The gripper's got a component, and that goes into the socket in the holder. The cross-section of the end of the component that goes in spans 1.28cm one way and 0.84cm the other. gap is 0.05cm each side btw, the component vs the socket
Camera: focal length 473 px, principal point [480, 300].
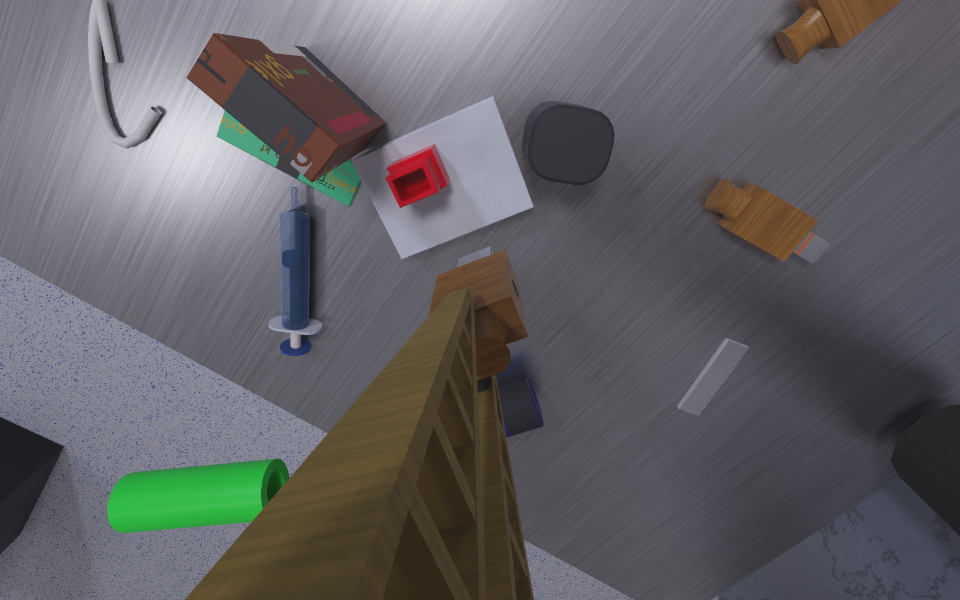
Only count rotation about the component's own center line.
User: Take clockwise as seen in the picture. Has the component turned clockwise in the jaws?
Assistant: No

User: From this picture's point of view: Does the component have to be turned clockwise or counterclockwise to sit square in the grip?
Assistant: Clockwise

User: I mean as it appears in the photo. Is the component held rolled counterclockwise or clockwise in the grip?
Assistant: Counterclockwise
